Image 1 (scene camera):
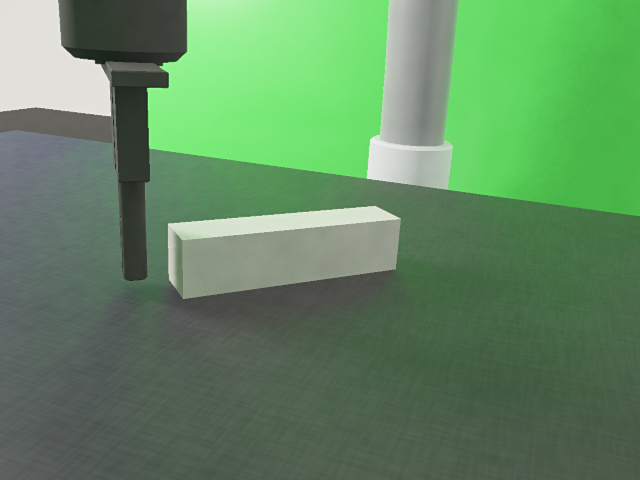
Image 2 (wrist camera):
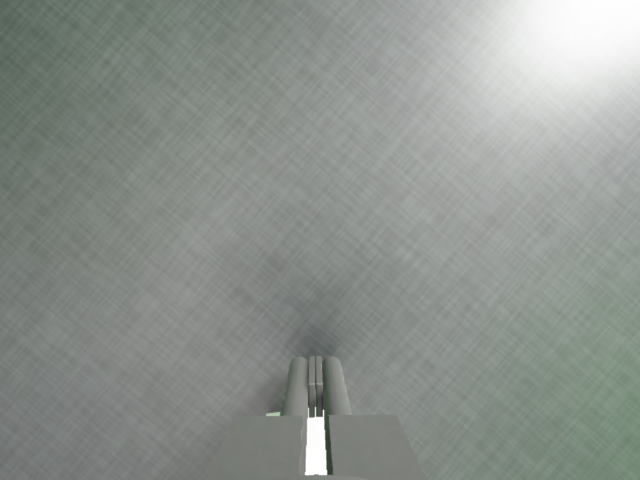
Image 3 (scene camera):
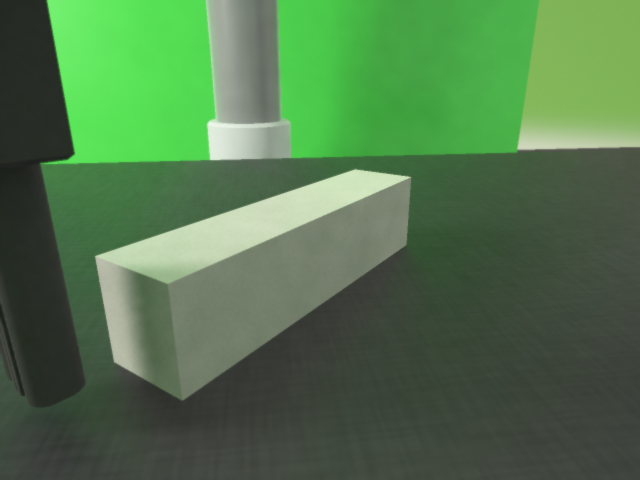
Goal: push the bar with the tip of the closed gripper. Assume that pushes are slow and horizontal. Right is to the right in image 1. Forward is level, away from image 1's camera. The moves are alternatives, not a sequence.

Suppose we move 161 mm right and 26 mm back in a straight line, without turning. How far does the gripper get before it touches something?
About 15 mm

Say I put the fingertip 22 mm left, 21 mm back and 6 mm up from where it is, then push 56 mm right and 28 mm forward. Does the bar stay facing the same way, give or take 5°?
Yes

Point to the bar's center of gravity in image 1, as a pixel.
(288, 247)

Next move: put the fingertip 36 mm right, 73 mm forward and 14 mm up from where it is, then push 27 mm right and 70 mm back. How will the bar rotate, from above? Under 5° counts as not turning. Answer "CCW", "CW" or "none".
CCW

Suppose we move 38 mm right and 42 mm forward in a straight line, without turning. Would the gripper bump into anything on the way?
Yes
